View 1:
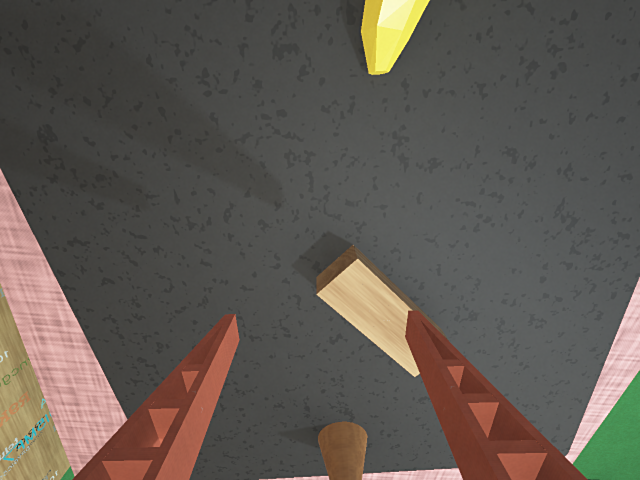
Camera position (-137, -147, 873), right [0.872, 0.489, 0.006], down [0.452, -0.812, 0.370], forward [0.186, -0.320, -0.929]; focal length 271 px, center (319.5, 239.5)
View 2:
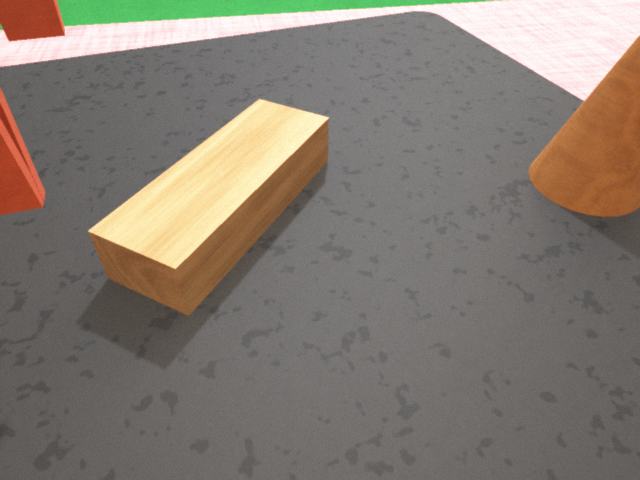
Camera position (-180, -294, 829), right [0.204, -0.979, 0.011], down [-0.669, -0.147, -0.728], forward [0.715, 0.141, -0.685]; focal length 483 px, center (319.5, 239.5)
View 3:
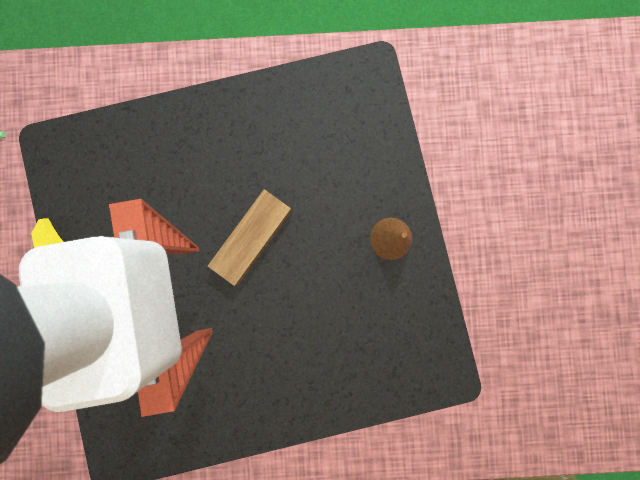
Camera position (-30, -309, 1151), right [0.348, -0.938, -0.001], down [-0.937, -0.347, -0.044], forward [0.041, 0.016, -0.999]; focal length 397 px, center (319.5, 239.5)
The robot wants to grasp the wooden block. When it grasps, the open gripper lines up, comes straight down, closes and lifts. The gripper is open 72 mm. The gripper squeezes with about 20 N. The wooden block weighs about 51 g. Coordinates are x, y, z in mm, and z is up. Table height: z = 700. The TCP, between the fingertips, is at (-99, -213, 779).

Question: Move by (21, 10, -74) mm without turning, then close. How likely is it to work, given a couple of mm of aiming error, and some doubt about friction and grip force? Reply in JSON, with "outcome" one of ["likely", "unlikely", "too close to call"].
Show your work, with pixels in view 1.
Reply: Open fingertips: (302, 256) and (408, 254)
Their height above the table: 5 mm
Way in: clear.
The fingers overlap it by 18 mm from their tips.
They meet a corner or a slope.
That's too steep for friction to hold.
Answer: {"outcome": "unlikely"}

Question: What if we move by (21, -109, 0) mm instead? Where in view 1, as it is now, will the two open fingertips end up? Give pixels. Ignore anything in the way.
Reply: (196, 477) and (323, 474)

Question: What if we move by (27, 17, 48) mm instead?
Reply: (307, 444) and (584, 439)

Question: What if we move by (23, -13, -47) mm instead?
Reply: (284, 305) and (400, 303)

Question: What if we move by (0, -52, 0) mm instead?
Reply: (195, 403) and (343, 400)

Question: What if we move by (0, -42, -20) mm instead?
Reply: (217, 356) and (350, 353)

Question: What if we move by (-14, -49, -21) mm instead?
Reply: (188, 355) and (320, 352)

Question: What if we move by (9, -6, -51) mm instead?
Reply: (269, 284) and (387, 282)

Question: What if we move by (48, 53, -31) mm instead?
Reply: (385, 249) and (528, 246)
